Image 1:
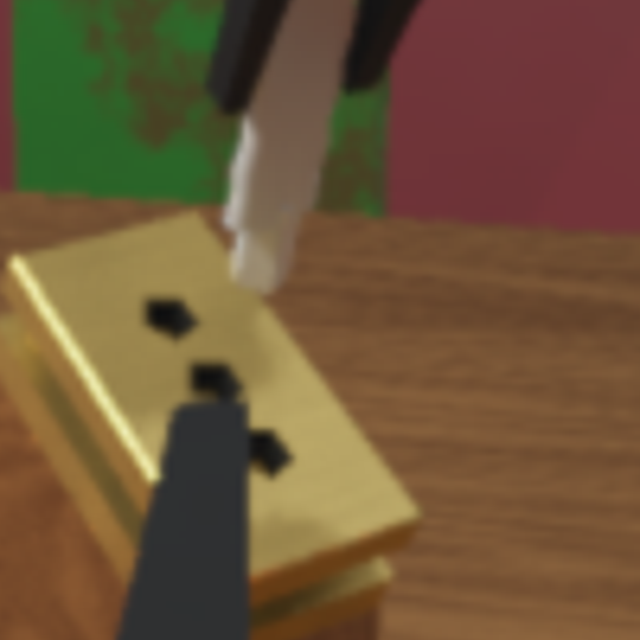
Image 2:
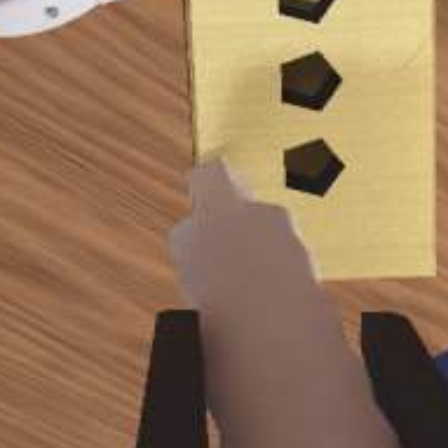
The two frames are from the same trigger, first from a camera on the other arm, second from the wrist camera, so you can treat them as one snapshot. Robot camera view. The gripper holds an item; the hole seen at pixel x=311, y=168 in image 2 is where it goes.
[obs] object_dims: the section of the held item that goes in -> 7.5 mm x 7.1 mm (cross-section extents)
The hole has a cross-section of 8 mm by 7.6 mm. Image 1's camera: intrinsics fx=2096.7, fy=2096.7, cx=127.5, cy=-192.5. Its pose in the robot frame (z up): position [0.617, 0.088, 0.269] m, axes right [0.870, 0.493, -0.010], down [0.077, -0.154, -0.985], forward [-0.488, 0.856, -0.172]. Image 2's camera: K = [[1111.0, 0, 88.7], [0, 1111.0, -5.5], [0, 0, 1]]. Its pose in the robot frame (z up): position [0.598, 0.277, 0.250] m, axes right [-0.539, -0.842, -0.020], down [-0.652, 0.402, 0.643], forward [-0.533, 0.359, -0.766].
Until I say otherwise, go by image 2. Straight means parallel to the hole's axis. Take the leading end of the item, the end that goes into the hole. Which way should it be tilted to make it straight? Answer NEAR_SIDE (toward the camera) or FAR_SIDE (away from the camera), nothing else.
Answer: FAR_SIDE

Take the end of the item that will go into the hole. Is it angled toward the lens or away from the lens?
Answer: Toward the lens

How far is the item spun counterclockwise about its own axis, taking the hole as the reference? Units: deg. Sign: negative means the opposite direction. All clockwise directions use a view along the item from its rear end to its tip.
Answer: 6

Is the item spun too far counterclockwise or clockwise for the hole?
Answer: Counterclockwise
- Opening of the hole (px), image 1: (169, 317)
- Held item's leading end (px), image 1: (258, 274)
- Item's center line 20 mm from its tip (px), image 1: (281, 159)
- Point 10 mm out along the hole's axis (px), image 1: (188, 262)
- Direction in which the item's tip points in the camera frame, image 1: [-0.11, 0.84, 0.53]
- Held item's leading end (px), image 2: (214, 182)
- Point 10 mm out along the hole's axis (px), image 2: (323, 200)
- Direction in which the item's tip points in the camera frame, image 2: [-0.05, -0.29, 0.95]
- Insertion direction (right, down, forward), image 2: [0.06, -0.23, 0.97]
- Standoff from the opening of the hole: 4.6 mm
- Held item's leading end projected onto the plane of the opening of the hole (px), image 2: (212, 168)
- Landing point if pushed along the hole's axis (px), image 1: (248, 298)

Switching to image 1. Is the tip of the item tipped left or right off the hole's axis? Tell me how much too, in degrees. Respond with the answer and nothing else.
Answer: 7° right
